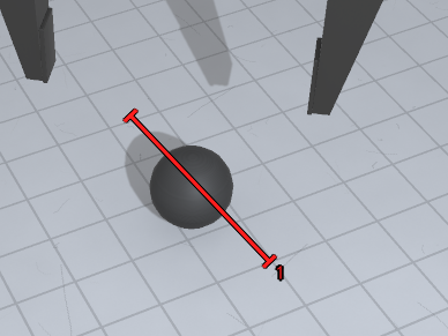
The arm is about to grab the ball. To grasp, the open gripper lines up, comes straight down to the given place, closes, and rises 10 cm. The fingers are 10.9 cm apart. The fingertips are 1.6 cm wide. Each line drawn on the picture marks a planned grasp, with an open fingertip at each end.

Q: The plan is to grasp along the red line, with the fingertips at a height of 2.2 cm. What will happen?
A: It's held firmly, and lifts cleanly.
